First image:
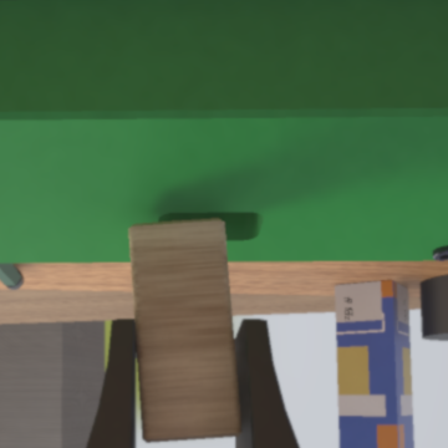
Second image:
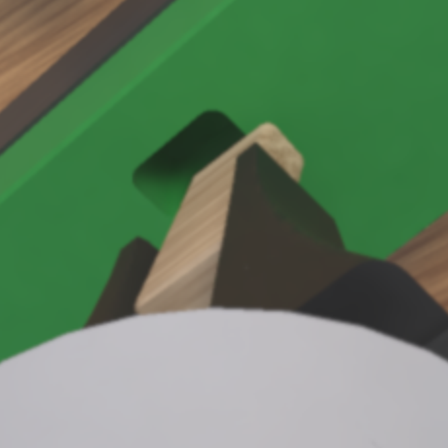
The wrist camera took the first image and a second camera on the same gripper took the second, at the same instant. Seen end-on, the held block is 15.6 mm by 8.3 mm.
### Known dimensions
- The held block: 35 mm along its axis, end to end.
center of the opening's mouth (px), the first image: (209, 227)
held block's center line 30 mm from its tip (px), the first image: (189, 408)
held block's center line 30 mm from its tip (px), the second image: (209, 278)
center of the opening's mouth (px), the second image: (193, 164)

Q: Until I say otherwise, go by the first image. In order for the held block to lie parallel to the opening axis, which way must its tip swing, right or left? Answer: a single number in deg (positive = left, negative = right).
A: -3

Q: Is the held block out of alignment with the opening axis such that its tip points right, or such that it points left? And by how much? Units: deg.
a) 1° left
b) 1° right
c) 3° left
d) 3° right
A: c

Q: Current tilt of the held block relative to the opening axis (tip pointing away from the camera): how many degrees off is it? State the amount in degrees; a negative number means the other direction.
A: -11

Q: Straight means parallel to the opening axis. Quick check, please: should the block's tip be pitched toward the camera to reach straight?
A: No
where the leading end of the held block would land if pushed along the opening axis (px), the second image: (247, 161)
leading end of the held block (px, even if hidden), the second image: (247, 170)
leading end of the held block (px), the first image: (175, 227)

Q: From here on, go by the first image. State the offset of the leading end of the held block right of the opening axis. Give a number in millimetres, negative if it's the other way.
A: -5.8

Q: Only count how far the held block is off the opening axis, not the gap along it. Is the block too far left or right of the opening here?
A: left
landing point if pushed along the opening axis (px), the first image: (175, 213)
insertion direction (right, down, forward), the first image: [0.00, -0.95, 0.31]

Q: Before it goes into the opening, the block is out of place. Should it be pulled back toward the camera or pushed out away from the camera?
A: Pushed out

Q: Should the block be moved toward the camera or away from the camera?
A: away from the camera
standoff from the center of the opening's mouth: 2.6 mm
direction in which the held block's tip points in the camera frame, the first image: [-0.07, -0.99, 0.13]

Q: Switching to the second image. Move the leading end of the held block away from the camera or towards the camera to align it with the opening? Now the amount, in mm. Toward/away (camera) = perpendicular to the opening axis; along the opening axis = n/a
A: away, 0.5 mm
